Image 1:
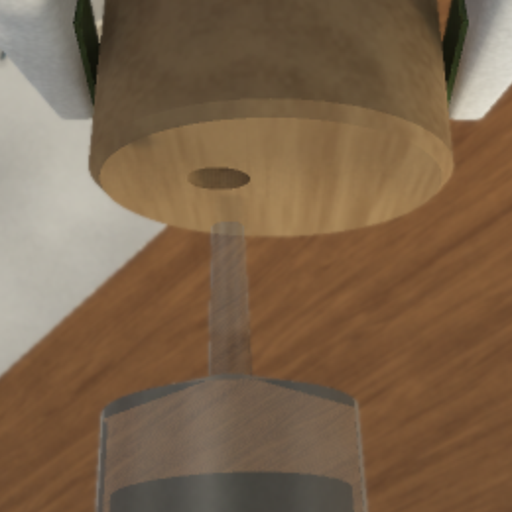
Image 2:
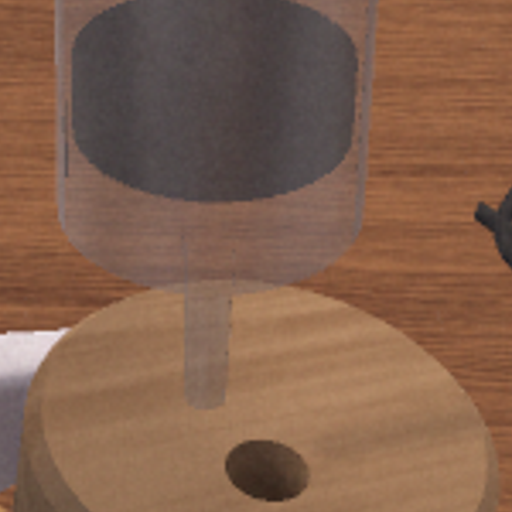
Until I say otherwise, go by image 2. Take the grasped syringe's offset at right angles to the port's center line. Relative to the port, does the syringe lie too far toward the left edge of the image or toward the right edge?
It lies too far toward the left edge.
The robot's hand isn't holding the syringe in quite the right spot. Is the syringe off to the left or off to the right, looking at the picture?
It's off to the left.
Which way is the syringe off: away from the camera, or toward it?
toward
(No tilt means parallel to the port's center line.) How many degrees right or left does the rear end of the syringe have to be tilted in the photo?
6° right.
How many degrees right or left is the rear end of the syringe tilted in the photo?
6° left.
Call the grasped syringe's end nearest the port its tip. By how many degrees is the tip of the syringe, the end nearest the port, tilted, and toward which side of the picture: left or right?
6° to the right
